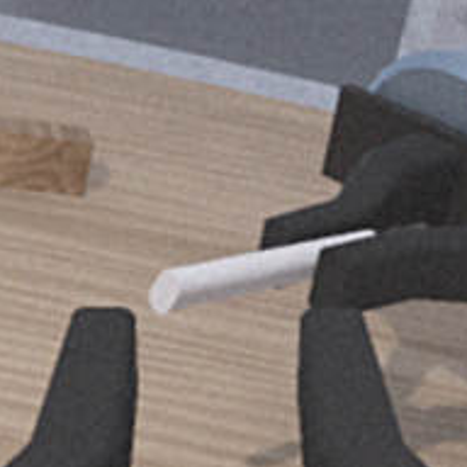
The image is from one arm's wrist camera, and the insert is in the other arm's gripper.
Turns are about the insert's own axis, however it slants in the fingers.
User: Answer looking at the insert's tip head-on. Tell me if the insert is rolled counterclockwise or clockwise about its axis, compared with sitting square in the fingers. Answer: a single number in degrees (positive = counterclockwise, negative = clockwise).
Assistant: -24

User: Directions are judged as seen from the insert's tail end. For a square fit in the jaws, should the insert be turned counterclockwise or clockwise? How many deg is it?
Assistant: 24° clockwise

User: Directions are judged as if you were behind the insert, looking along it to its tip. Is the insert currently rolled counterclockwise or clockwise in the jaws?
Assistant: counterclockwise

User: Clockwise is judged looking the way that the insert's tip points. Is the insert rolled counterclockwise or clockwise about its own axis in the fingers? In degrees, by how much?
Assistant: 24° counterclockwise
